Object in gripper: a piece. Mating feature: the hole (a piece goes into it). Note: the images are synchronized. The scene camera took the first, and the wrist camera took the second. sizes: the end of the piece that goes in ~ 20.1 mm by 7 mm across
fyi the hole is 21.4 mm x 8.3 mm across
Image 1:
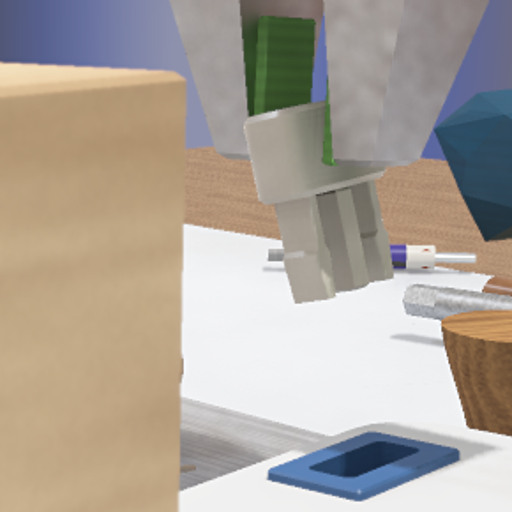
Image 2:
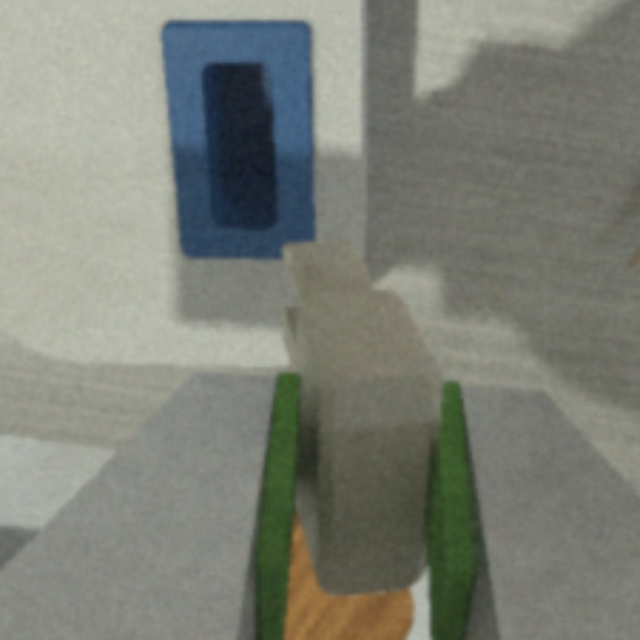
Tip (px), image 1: (345, 290)
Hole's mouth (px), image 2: (240, 149)
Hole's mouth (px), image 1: (365, 458)

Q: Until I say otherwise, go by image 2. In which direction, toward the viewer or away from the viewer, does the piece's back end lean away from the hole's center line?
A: Toward

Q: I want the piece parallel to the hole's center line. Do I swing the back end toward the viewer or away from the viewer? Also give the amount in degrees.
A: Away, 6°
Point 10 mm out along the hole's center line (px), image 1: (368, 397)
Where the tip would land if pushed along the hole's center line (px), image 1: (339, 435)
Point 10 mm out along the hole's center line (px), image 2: (229, 184)

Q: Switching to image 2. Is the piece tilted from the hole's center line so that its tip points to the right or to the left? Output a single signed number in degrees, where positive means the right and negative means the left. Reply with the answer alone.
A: -13

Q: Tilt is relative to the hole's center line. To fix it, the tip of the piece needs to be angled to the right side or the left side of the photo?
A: It needs to be angled to the right side.
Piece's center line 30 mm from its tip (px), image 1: (307, 107)
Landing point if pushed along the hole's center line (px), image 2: (330, 218)
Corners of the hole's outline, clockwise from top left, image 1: (304, 468), (378, 440), (424, 449), (350, 479)
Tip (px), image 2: (315, 320)

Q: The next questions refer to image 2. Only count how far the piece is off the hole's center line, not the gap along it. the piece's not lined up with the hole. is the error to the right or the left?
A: to the right

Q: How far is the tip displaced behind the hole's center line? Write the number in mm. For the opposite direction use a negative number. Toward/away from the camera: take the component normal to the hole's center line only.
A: 6.3

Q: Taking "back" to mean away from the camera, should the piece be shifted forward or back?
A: forward
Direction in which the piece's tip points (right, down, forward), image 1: [0.22, 0.97, 0.09]
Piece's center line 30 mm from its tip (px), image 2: (378, 487)

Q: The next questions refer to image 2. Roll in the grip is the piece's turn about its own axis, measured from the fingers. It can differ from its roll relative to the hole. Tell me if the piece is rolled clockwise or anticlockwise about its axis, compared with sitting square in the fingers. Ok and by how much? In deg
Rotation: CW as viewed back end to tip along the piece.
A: Anticlockwise, 1°
